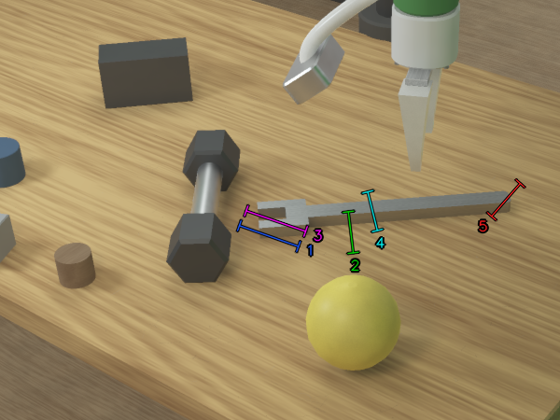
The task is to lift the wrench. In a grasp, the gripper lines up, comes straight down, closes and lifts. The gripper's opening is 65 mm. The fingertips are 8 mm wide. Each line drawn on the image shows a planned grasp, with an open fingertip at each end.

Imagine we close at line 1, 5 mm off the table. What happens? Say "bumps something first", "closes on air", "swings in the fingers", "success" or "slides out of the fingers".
slides out of the fingers
